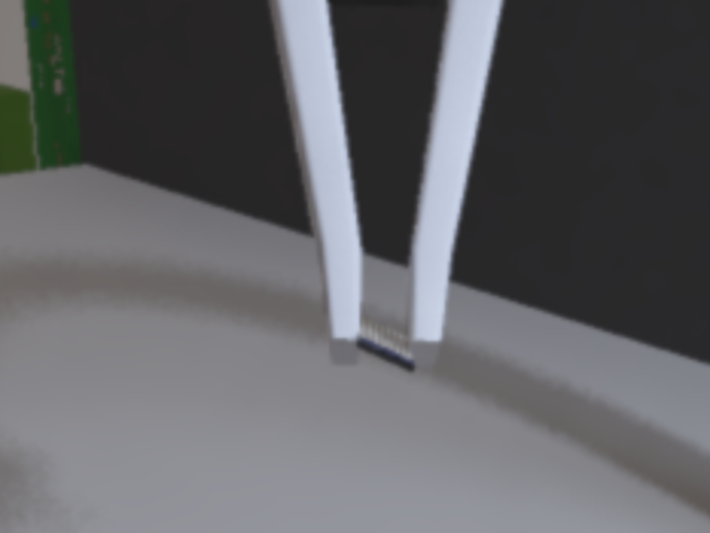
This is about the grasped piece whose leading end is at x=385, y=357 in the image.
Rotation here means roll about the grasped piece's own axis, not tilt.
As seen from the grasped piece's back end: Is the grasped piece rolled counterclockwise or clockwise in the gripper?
counterclockwise

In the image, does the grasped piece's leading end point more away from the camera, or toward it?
toward

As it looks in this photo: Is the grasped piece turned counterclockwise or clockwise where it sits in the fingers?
clockwise
